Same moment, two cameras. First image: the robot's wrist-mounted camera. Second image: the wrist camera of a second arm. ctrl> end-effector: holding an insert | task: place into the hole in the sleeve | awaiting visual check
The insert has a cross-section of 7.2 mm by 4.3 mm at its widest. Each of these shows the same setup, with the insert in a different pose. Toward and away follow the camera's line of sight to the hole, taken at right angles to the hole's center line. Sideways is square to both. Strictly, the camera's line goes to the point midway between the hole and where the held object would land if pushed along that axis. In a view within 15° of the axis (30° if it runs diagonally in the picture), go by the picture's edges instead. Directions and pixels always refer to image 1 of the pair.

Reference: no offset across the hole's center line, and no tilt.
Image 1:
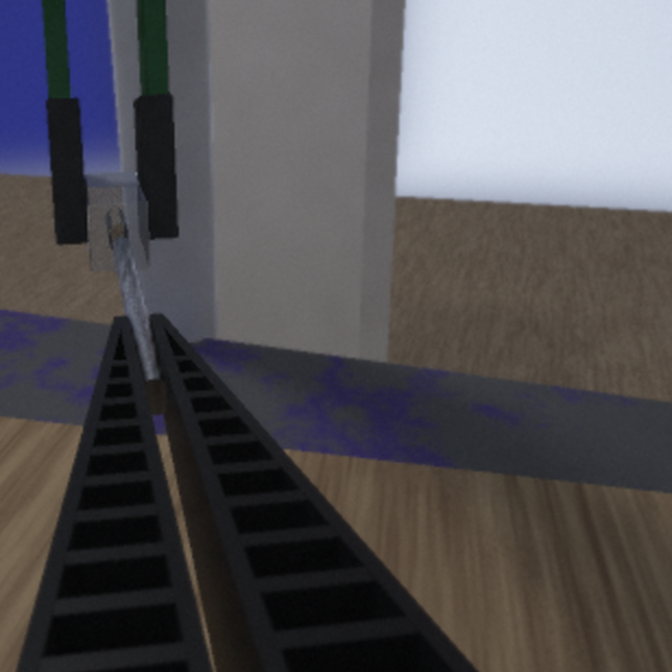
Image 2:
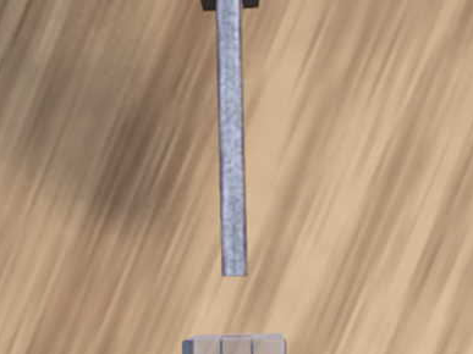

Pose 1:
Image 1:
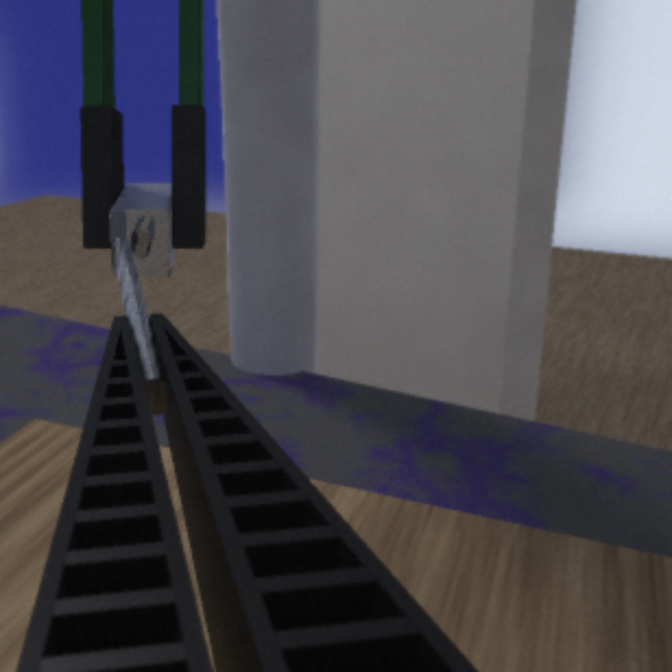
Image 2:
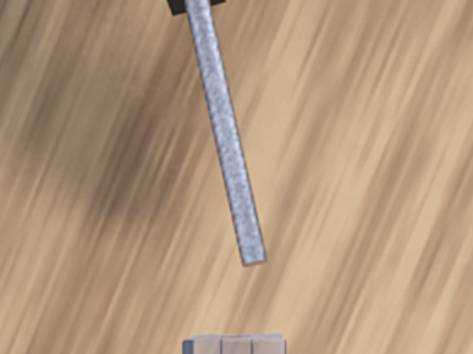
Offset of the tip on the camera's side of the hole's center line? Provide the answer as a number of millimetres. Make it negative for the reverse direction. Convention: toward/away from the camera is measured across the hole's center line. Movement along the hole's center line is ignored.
0.3
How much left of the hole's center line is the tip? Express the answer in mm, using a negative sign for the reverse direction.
3.9
